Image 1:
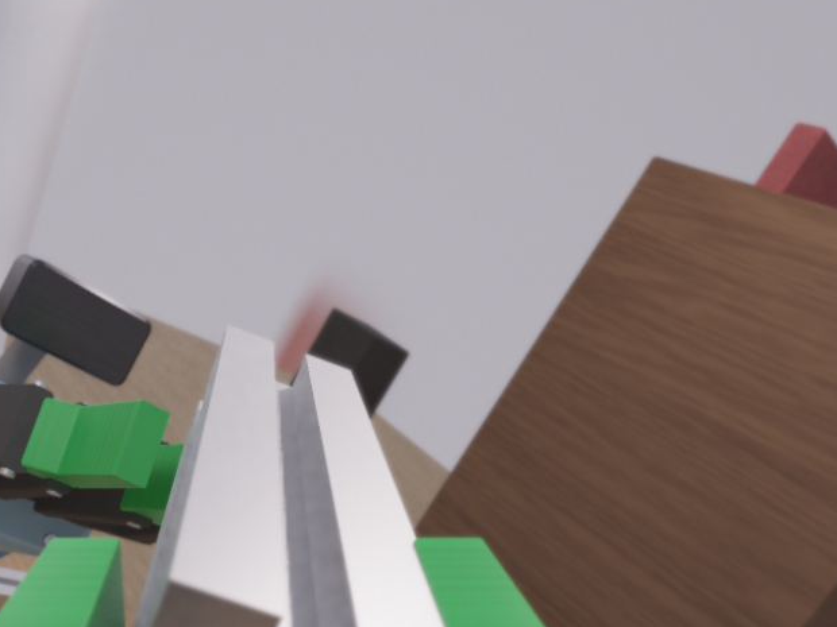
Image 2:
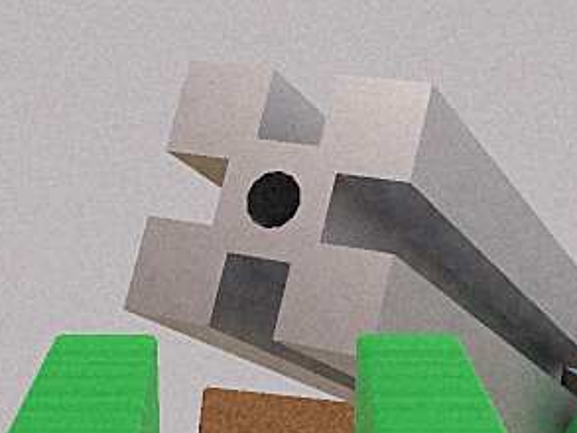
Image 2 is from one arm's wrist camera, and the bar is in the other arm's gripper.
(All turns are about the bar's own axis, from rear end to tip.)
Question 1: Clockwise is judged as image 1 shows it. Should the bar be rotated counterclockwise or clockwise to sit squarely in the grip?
Counterclockwise
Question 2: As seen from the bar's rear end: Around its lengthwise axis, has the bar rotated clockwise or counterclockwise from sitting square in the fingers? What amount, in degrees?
Clockwise, 21 degrees
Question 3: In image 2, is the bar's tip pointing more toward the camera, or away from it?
Toward
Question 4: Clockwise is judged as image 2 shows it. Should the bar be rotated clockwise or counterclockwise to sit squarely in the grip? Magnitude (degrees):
Clockwise, 21 degrees
